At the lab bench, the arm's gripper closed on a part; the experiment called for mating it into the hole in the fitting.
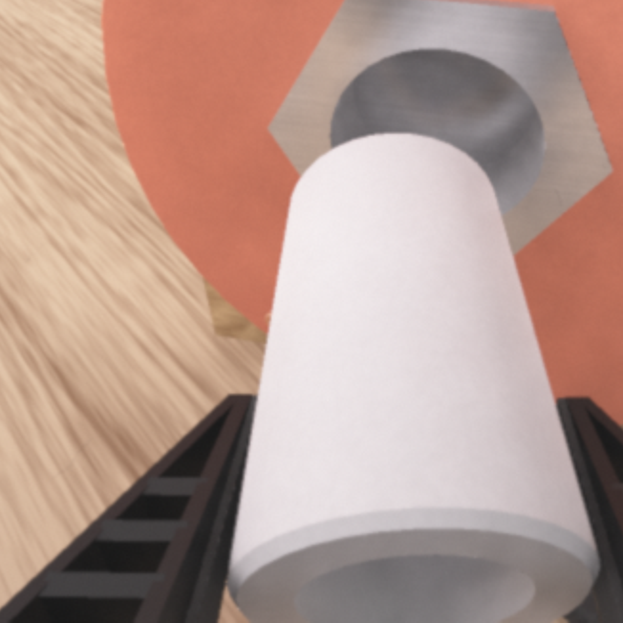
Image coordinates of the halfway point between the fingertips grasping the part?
(407, 411)
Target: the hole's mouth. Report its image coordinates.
(434, 149)
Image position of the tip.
(393, 219)
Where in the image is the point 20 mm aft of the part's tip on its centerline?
(399, 329)
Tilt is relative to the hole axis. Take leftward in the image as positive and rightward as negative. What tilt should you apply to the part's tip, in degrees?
-11°
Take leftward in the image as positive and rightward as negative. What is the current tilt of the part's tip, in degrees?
11°
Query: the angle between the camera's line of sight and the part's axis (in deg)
42
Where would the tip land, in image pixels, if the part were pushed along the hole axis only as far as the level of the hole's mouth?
(403, 177)
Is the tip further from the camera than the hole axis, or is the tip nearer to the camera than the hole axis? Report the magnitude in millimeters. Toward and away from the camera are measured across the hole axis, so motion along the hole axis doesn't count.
6.7 mm further
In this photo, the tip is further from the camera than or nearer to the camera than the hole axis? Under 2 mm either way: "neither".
further
